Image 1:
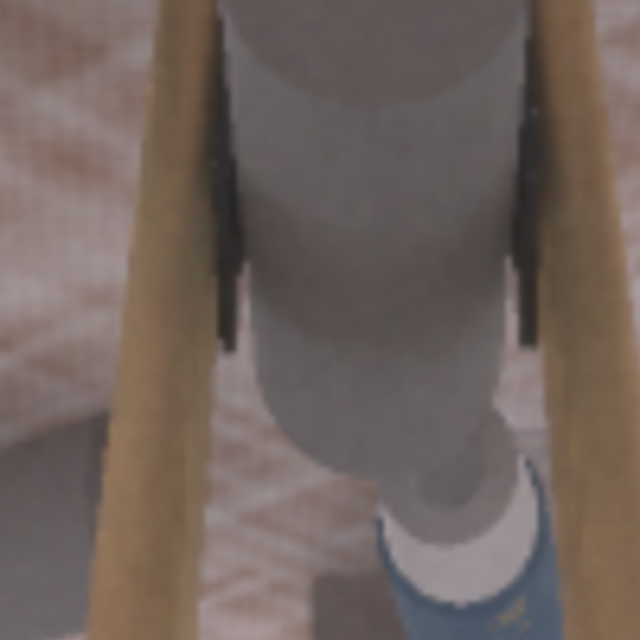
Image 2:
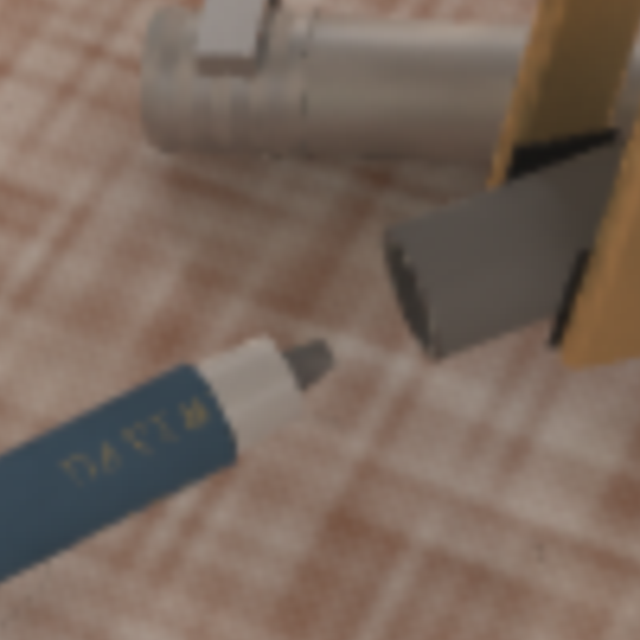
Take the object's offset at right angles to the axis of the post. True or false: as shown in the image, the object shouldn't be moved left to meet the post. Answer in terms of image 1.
True
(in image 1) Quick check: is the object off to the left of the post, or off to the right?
It's off to the left.
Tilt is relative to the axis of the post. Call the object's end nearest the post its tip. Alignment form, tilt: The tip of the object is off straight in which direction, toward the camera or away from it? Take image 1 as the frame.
The tip is off straight by 2.2° away from the camera.
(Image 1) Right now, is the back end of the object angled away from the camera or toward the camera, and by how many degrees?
Toward the camera, 2.2 degrees
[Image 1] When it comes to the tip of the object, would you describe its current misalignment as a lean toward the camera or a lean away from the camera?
Away
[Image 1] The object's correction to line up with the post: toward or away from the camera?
Toward
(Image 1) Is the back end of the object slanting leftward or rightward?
It slants rightward.
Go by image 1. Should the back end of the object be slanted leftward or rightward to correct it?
It should be slanted leftward.
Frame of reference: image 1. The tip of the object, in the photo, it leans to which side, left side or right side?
left
